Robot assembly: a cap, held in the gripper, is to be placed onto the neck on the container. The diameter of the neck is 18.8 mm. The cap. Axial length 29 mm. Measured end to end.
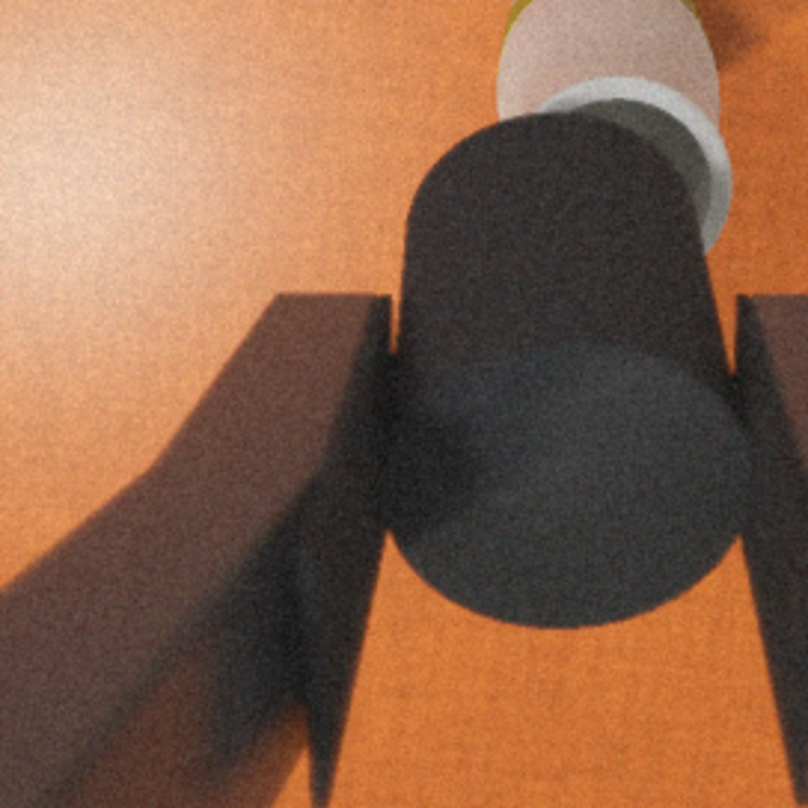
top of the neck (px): x=617, y=190
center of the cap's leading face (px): x=552, y=240
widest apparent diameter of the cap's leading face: 293 px
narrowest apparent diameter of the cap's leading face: 248 px
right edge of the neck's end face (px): x=732, y=186
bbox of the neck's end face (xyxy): [502, 78, 732, 297]
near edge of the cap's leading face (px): x=547, y=110
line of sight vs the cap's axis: 32 degrees
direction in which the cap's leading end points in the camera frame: [-0.06, -0.49, 0.87]
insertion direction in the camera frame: [-0.02, -0.30, 0.95]
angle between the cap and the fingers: 13 degrees

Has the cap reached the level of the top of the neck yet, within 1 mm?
no
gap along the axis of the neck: 9.1 mm
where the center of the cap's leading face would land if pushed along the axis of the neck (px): x=553, y=202
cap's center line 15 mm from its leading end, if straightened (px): x=550, y=316
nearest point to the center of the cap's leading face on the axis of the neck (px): x=621, y=227

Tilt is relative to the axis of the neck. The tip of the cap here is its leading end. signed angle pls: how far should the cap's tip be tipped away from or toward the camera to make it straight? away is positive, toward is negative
+12°

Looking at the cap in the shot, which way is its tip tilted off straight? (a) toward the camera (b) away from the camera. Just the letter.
a

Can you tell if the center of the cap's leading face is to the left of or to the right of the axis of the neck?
left

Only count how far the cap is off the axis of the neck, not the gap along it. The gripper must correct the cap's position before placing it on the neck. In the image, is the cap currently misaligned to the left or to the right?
To the left

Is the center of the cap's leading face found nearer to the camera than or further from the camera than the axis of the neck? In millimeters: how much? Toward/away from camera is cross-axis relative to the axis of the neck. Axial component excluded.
0.9 mm further

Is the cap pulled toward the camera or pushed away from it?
pushed

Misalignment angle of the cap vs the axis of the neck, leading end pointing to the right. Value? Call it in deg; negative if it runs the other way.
-2

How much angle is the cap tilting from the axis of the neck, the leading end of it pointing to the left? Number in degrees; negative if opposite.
2
